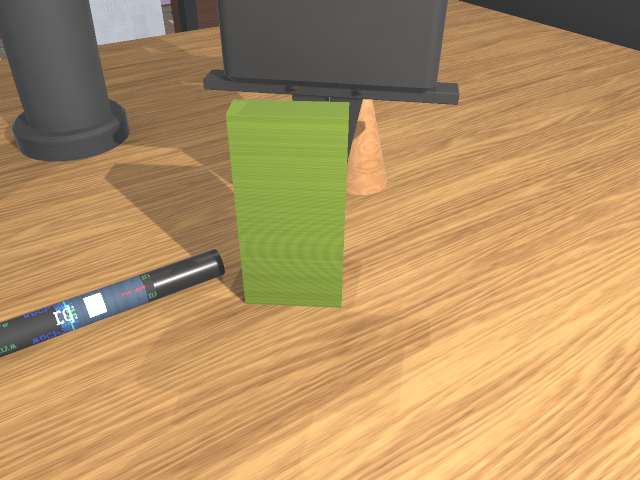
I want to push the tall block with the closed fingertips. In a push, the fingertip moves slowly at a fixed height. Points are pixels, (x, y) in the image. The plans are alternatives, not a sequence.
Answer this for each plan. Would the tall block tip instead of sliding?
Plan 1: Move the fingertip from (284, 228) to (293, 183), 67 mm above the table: Yes
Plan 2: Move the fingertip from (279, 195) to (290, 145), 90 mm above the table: Yes
